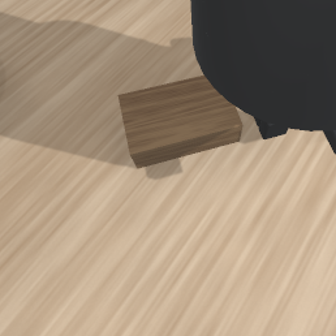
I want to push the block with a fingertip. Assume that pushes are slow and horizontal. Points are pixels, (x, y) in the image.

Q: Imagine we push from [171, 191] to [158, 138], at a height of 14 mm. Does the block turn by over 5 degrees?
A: Yes.
